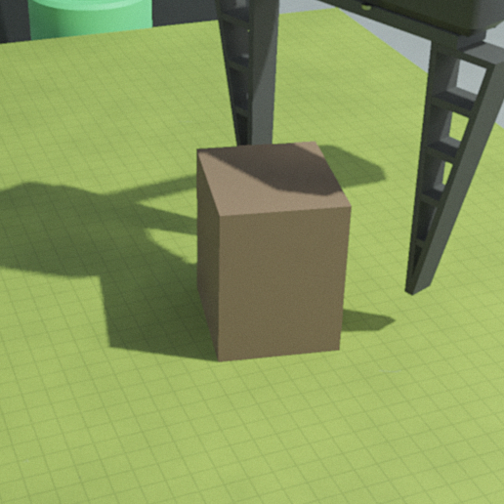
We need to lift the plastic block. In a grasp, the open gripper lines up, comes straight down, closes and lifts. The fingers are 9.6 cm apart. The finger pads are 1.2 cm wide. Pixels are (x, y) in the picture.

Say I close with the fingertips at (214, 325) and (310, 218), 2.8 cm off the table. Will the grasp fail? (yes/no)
no
